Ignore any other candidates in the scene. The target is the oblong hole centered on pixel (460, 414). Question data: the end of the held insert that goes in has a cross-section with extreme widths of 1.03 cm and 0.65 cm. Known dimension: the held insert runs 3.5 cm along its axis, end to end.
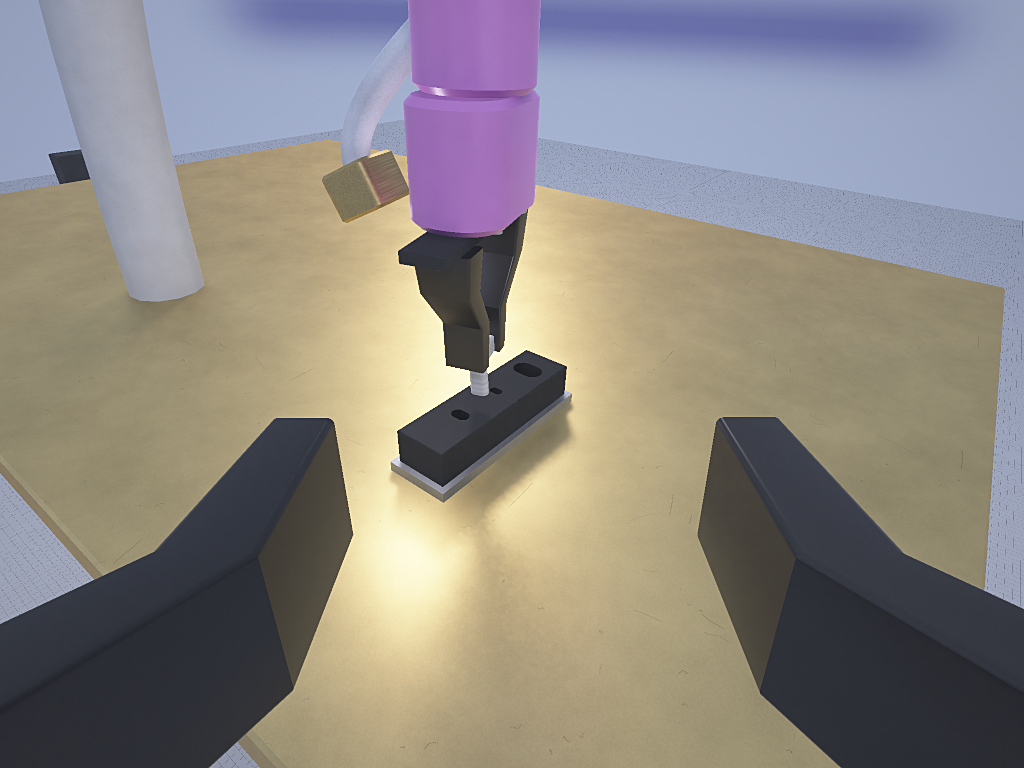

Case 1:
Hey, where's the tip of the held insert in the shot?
(479, 391)

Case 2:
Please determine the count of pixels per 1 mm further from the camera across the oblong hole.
1.1

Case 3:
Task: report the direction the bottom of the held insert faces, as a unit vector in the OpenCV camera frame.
[0.03, 0.79, 0.61]

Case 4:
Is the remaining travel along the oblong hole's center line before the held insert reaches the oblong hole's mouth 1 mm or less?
no

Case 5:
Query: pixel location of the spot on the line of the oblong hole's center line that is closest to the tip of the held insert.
(460, 402)

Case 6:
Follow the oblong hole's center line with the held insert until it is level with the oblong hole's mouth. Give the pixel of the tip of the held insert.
(479, 403)

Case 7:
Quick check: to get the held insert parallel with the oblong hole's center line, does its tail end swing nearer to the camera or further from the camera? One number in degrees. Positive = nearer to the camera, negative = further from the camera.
-4

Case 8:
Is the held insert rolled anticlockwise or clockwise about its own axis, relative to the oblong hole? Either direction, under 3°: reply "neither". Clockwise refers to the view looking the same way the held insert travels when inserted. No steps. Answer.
anticlockwise

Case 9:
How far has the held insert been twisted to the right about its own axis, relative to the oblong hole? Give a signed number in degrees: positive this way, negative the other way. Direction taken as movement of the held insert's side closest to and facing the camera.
+19

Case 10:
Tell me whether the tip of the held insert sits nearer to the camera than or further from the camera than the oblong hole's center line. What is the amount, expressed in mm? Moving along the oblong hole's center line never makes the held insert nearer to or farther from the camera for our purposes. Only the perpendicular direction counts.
10.6 mm further

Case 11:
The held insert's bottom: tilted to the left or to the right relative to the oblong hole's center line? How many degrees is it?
3° right

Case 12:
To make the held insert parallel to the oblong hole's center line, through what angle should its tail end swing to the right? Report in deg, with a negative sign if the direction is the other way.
+3

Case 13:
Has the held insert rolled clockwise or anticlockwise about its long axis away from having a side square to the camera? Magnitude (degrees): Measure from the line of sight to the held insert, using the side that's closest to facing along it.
24° clockwise

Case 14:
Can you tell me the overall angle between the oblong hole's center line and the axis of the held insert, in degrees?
6
